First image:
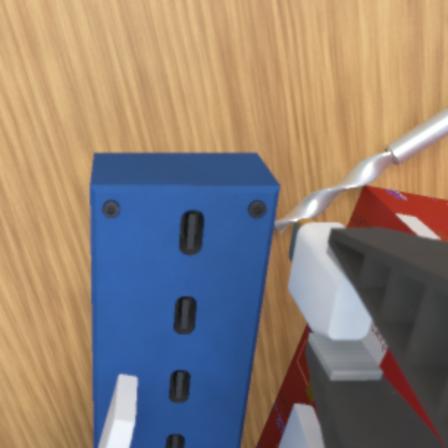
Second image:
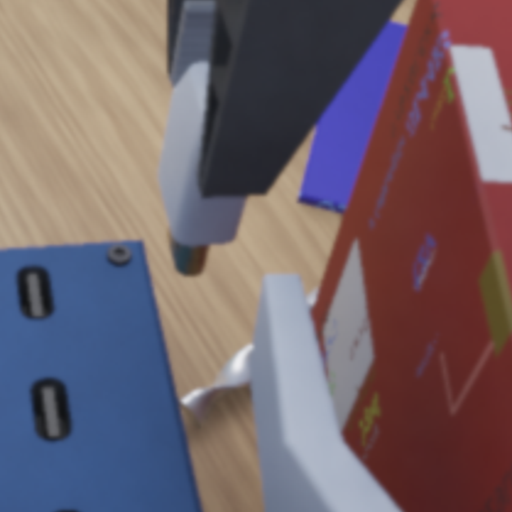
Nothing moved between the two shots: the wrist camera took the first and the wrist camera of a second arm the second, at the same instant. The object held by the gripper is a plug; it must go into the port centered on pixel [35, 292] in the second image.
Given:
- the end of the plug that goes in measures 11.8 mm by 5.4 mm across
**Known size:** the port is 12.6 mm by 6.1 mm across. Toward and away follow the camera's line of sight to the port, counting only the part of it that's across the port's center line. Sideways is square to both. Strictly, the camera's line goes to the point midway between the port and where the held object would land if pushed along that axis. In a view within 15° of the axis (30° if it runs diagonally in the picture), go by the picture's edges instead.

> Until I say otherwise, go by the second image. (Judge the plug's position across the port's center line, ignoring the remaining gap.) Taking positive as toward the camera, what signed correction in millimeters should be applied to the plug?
+6.7 mm
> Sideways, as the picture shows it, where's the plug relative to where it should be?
Too far right
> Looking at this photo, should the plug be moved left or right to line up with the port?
It should be moved left.
